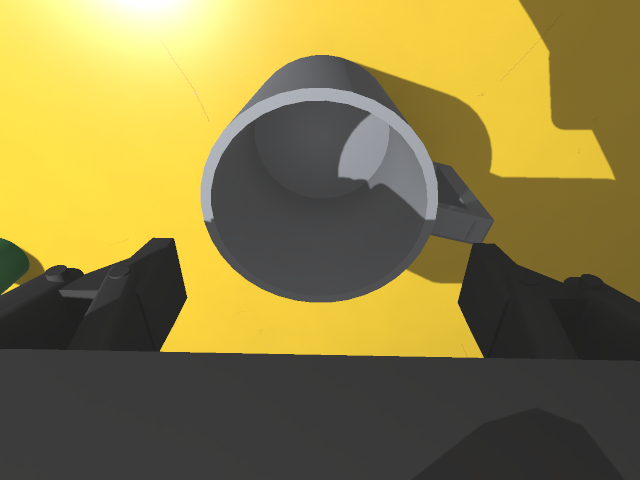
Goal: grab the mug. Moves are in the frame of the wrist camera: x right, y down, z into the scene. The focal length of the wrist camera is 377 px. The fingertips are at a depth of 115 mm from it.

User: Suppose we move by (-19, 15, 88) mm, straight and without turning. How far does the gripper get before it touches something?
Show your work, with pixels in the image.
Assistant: Path of the gripper's tip: (322, 272) to (286, 286)
Height above the table: 114 mm to 47 mm
Nothing is in the way.
Answer: All the way

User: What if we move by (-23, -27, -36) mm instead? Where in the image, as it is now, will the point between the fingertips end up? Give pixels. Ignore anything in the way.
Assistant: (212, 156)

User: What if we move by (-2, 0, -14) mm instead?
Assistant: (315, 276)

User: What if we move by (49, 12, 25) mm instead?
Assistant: (455, 299)

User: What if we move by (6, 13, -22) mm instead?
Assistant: (347, 335)

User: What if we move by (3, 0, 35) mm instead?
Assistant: (329, 264)

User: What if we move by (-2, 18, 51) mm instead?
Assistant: (316, 303)

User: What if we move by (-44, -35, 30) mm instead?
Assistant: (206, 175)

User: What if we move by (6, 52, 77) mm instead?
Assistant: (333, 361)
